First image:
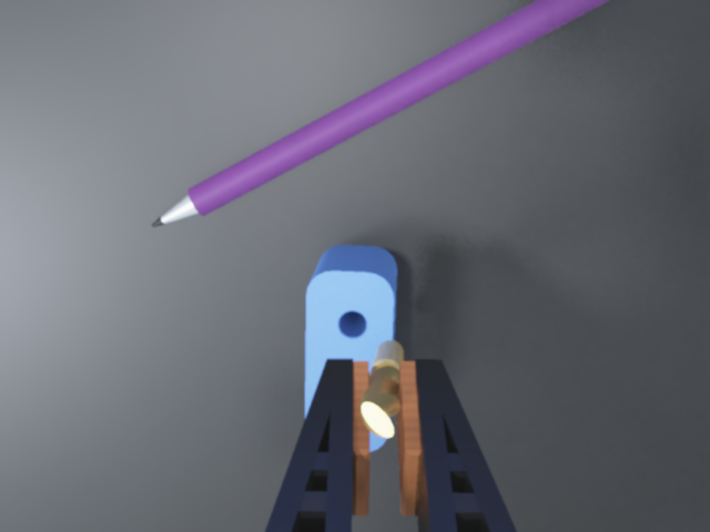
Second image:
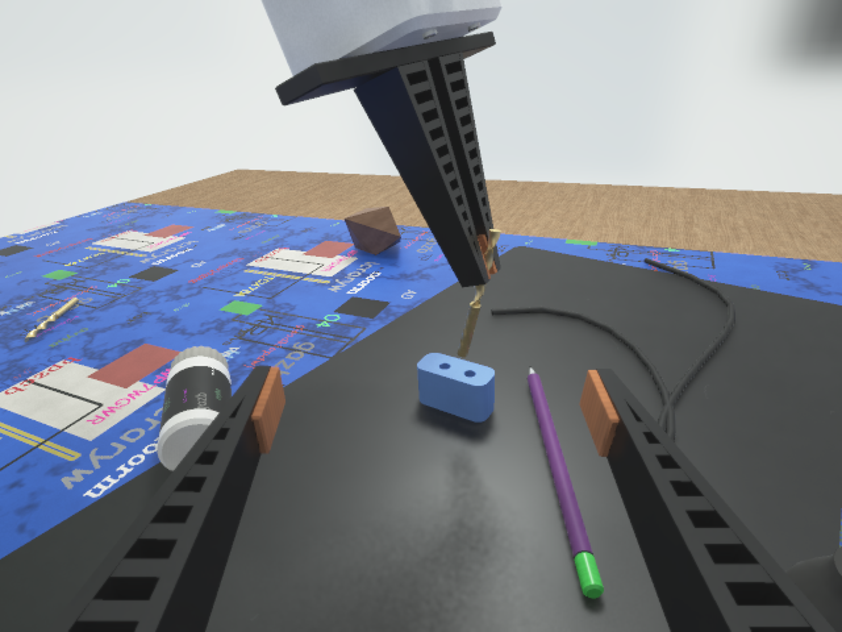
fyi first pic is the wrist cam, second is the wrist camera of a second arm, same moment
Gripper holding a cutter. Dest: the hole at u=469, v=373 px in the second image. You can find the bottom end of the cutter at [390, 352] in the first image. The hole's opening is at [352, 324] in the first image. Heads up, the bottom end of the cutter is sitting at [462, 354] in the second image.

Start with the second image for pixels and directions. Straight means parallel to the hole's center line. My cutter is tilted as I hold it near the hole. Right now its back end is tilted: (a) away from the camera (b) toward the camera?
b
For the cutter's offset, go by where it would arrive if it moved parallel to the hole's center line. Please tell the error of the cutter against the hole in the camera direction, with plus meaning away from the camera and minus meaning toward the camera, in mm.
-8 mm
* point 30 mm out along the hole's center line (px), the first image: [340, 377]
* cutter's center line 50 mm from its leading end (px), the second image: [484, 268]
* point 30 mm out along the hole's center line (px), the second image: [469, 323]
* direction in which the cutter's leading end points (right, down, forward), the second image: [-0.15, 0.81, 0.57]
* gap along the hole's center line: 16 mm
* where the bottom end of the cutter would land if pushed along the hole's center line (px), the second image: [462, 382]
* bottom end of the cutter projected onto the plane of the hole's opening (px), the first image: [393, 325]
